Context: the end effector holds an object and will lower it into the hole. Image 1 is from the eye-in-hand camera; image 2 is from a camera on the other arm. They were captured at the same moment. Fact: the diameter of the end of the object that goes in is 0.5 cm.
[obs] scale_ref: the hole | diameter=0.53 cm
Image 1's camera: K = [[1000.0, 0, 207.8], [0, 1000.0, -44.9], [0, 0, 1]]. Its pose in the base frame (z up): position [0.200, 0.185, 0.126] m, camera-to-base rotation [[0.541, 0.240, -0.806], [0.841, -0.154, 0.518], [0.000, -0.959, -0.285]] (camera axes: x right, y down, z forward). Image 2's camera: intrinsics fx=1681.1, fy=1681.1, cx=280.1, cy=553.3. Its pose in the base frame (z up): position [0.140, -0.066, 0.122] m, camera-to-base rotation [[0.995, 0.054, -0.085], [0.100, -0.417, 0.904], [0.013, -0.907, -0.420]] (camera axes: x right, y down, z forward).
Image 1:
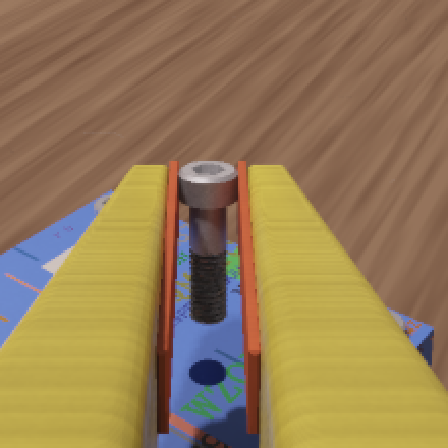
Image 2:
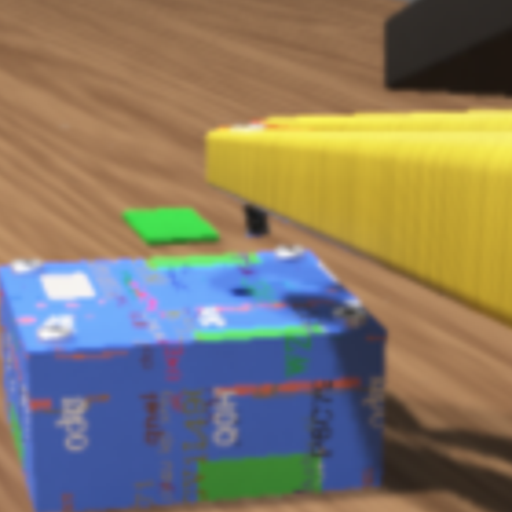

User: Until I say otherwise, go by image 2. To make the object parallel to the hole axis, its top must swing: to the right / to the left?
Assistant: Right
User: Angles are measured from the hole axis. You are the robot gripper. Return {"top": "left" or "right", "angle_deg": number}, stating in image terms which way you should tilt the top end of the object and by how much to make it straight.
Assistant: {"top": "right", "angle_deg": 7}
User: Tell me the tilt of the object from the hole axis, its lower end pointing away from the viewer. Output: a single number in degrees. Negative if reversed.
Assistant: -6
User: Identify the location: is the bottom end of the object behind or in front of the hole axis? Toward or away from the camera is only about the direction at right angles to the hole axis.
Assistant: In front
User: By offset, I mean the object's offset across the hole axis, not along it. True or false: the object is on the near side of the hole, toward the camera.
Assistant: True
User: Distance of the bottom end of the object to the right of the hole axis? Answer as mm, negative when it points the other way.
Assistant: 2.9
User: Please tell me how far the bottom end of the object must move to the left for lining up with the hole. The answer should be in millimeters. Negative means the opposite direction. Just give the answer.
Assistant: 2.9
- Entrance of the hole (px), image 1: [207, 372]
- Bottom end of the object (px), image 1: [208, 316]
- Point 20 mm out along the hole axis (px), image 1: [207, 245]
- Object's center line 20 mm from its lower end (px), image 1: [208, 169]
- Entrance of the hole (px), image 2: [242, 292]
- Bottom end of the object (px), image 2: [258, 235]
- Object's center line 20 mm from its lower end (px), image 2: [245, 127]
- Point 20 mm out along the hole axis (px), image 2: [243, 189]
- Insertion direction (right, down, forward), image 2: [-0.01, 0.91, 0.42]
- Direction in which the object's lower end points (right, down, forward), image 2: [0.11, 0.94, 0.33]
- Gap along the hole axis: 11.8 mm
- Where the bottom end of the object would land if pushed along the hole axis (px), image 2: [257, 296]
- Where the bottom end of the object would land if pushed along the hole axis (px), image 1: [208, 391]
